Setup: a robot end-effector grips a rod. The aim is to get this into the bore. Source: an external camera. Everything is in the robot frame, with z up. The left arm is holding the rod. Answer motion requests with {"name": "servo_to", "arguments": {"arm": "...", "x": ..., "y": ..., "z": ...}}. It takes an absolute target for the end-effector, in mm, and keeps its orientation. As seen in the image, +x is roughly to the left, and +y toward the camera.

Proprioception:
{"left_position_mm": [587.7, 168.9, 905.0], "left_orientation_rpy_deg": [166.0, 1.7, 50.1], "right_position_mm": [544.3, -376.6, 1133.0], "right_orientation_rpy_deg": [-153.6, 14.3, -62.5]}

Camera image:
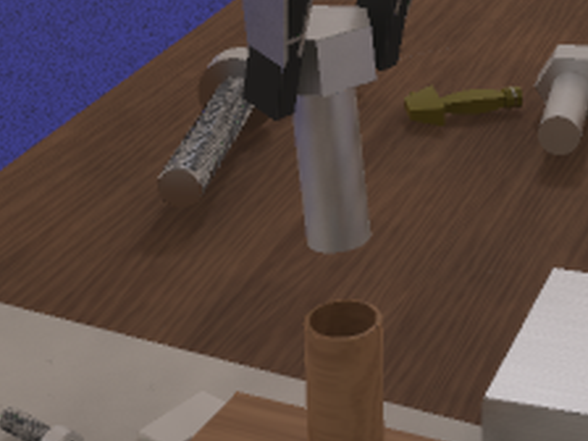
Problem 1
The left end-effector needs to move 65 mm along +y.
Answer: {"name": "servo_to", "arguments": {"arm": "left", "x": 587.7, "y": 233.9, "z": 905.0}}
